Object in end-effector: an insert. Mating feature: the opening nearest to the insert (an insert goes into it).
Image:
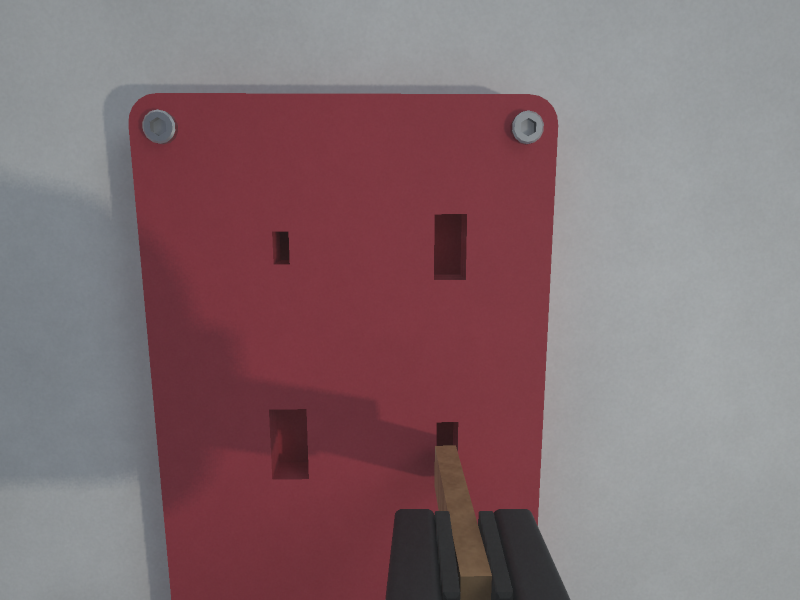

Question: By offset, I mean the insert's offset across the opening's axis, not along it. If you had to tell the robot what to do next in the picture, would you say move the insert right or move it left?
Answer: I'd say move it right.

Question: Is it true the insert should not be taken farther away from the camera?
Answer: Yes

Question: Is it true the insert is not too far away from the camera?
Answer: No
